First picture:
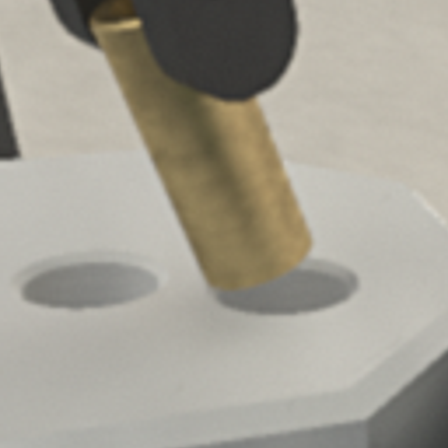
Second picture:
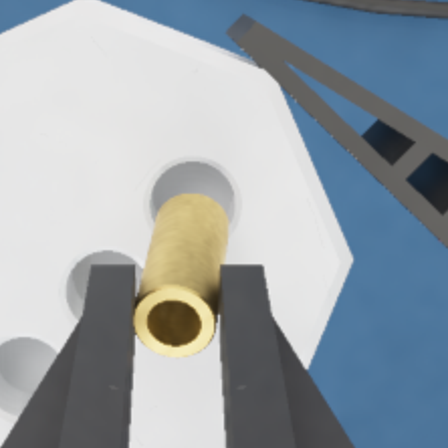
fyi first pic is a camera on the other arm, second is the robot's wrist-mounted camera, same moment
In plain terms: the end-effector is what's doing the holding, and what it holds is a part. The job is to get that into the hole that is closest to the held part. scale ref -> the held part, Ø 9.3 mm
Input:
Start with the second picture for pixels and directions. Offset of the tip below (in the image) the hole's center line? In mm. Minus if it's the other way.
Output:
+2.2
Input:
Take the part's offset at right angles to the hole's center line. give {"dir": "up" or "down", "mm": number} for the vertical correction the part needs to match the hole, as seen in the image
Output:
{"dir": "up", "mm": 2.2}
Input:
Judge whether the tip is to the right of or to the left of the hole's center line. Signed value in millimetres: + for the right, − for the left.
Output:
0.0
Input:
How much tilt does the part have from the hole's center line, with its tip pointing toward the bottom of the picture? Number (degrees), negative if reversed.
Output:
-18
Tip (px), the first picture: (258, 257)
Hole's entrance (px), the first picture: (283, 284)
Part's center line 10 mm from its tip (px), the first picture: (212, 149)
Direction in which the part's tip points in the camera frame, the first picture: [0.24, 0.80, 0.55]
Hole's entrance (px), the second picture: (192, 205)
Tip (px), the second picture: (192, 226)
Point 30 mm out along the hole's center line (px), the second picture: (193, 252)
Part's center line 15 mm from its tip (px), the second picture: (180, 288)
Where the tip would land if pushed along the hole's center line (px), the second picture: (192, 222)
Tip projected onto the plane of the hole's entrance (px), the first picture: (260, 291)
